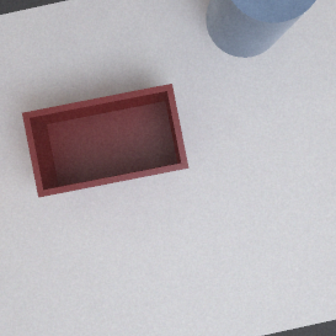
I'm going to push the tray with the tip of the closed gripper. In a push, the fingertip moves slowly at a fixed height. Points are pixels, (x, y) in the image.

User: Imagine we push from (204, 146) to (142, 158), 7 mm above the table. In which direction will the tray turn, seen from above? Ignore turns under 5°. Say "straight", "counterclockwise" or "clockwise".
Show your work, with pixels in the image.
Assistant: In the image, it goes mostly left.
The center of mass is at (109, 142).
The push's line passes below the center of mass.
Pushing left, below the center of mass, turns it clockwise.
Answer: clockwise
